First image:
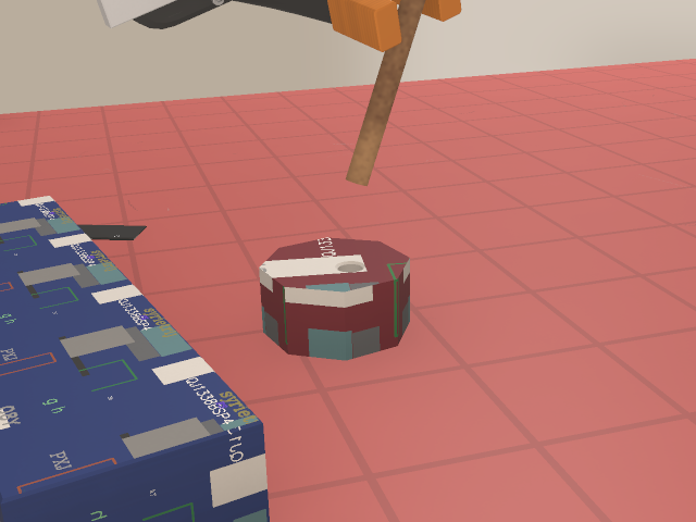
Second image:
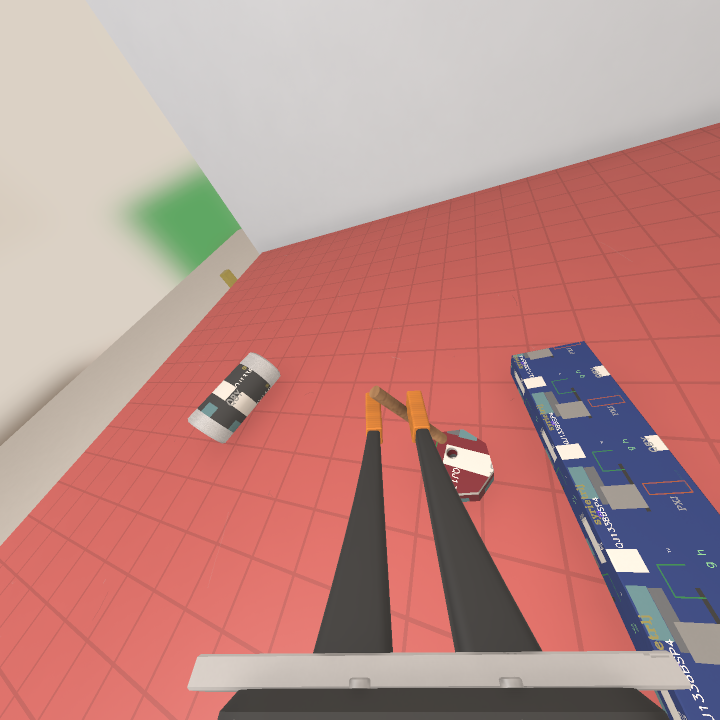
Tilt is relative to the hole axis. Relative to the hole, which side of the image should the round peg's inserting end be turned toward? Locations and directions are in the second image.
Left
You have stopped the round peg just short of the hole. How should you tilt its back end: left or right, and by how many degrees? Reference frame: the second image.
Right, 21.2°
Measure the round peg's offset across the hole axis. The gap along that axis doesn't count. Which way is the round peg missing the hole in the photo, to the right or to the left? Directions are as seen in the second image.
It's missing it to the left.
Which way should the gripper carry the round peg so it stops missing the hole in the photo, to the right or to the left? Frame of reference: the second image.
It should carry it to the right.
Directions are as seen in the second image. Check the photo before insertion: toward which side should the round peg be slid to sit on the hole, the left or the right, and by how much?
The right, 3 mm
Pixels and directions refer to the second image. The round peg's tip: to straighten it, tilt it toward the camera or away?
Away, by 2.7°.
